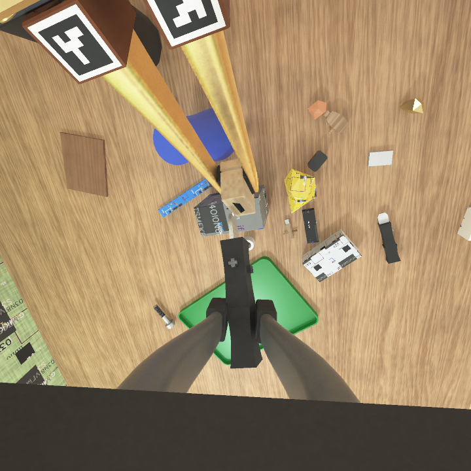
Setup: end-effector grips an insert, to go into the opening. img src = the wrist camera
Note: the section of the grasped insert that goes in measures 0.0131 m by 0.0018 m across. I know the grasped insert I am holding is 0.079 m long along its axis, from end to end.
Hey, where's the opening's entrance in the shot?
(239, 207)
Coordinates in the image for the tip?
(232, 215)
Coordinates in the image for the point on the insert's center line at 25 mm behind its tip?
(236, 258)
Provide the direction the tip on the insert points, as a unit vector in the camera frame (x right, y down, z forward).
[-0.10, -0.96, 0.26]
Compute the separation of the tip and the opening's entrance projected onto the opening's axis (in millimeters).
2
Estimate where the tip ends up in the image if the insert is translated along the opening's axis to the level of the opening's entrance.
(231, 211)
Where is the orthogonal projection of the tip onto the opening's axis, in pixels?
(239, 211)
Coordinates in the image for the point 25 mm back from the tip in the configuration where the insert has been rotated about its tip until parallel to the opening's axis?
(234, 257)
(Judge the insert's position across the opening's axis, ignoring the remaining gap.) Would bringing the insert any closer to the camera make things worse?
No
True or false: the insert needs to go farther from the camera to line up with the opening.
False
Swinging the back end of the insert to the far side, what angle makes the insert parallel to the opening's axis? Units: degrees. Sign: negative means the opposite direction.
-1.5
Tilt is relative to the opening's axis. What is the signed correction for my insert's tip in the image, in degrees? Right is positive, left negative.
2.6°
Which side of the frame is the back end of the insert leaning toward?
Right
